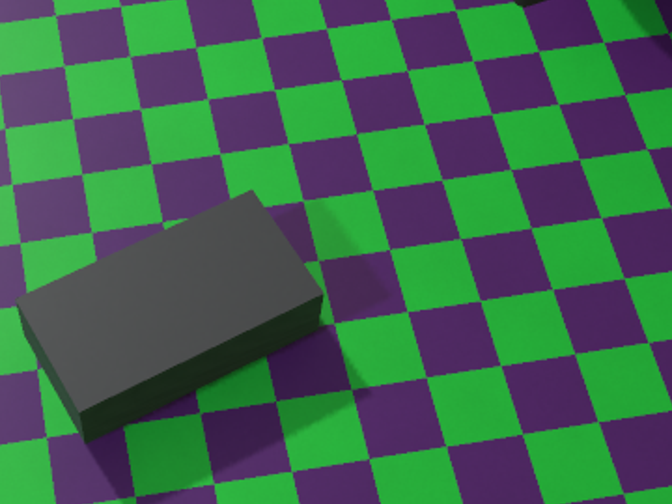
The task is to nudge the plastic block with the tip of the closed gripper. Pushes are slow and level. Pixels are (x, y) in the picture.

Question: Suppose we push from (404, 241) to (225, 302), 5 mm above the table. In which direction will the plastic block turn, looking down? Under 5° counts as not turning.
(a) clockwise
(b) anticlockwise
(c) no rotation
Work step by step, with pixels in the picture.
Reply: In the picture, it goes mostly left.
The center of mass is at (170, 314). Projected to the push's height, it's at (170, 323).
The push's line passes through the center of mass.
Pushing left, through the center of mass, slides it with almost no turn.
Answer: c
